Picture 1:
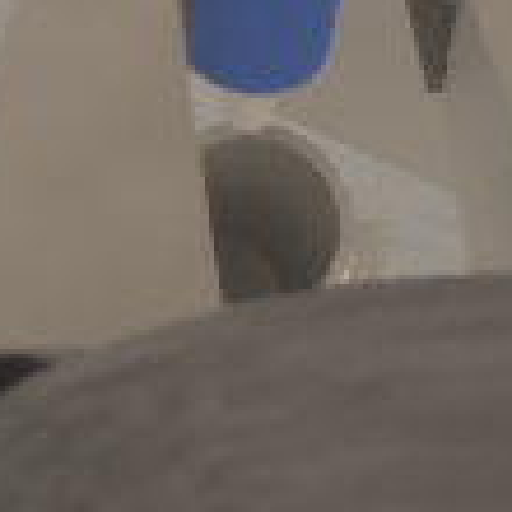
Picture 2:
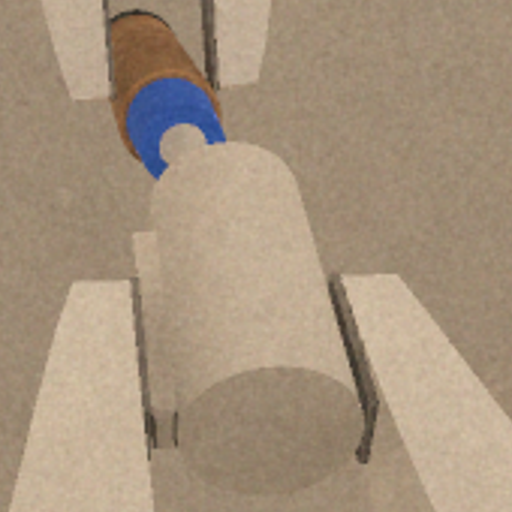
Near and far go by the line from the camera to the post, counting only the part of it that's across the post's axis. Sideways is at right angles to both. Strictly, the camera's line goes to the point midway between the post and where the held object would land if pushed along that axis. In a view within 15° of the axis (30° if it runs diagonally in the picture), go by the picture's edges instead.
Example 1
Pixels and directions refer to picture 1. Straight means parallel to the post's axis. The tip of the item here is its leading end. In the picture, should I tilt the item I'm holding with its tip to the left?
Yes
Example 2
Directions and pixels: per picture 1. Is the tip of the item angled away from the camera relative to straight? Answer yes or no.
no
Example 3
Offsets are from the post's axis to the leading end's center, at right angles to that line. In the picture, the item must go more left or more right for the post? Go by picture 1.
More left
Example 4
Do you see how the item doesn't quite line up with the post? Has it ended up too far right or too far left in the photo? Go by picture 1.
It's ended up too far right.
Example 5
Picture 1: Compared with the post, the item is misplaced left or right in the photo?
Right
